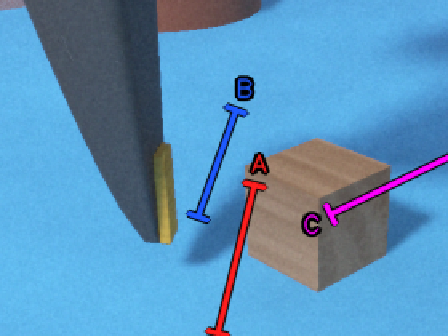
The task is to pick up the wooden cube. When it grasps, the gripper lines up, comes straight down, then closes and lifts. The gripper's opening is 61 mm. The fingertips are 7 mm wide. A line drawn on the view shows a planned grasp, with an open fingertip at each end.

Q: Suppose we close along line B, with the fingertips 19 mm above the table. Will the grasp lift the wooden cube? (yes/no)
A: no
